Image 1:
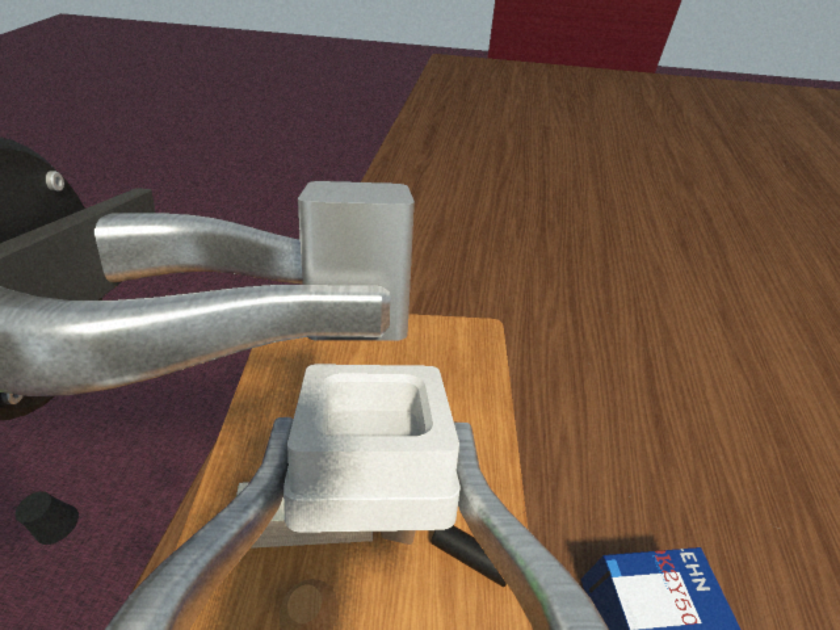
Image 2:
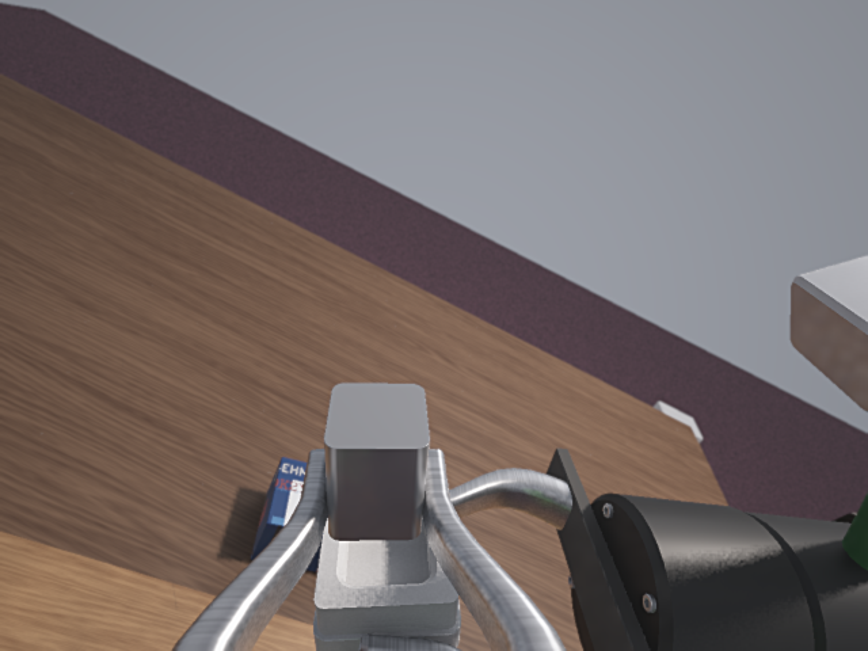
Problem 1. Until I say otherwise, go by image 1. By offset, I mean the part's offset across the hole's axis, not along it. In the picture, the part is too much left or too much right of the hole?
Too much left
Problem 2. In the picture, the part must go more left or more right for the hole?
More right
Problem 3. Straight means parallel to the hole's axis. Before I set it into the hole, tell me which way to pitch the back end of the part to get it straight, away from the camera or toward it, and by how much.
Away from the camera by 2.4°
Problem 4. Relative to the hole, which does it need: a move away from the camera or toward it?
toward
